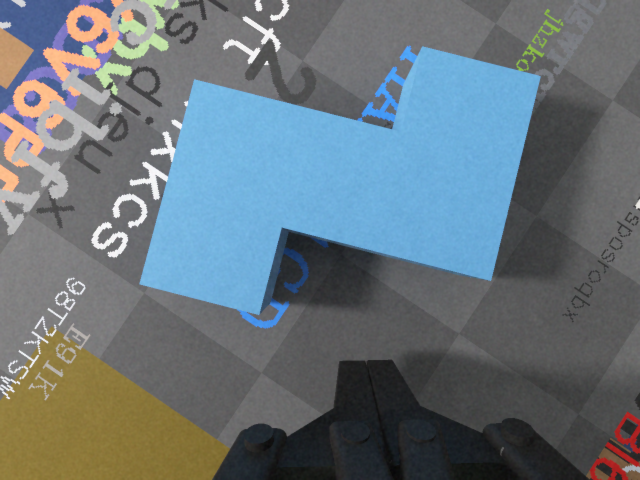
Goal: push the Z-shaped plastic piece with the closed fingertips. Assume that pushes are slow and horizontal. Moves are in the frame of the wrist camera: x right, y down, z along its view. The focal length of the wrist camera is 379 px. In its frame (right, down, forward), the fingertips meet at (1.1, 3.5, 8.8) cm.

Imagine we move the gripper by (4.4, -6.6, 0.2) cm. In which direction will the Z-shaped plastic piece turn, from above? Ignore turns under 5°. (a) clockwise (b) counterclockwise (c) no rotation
b

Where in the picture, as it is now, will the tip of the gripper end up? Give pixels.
(549, 110)

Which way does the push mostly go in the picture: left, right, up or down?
up
